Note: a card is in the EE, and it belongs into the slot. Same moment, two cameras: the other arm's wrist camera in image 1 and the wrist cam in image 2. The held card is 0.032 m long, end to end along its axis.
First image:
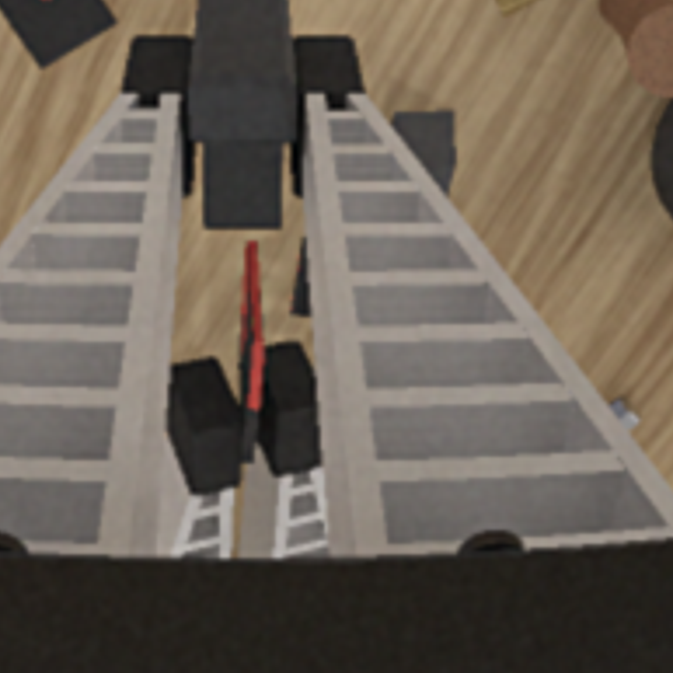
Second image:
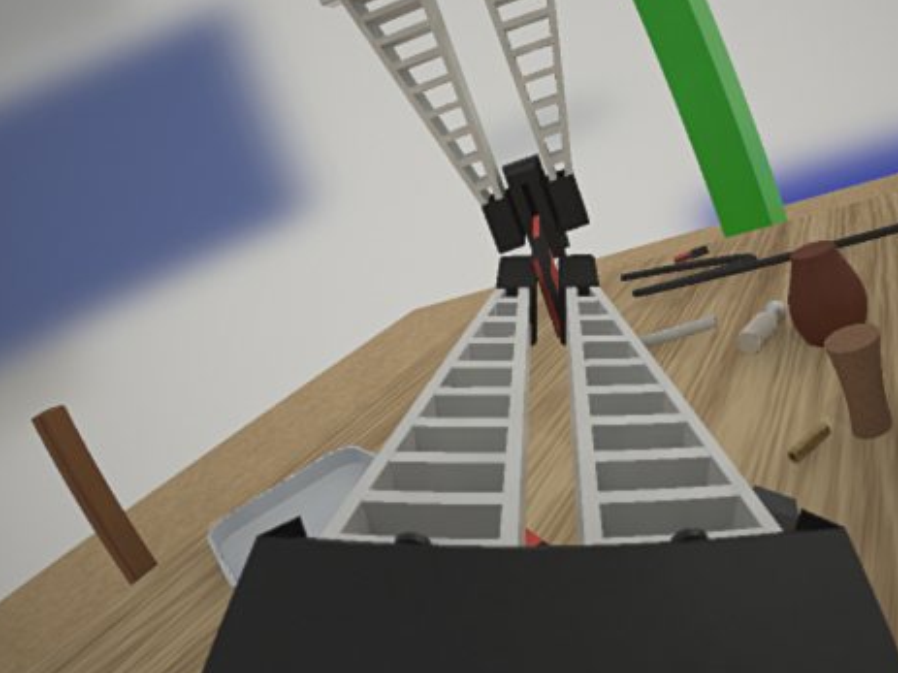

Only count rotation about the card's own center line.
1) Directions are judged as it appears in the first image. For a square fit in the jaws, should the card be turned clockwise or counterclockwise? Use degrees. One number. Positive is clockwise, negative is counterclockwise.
-16
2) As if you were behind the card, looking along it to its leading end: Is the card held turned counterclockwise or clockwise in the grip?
counterclockwise
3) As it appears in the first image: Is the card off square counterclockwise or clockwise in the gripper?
clockwise
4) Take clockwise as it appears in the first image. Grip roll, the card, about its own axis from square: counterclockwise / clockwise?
clockwise
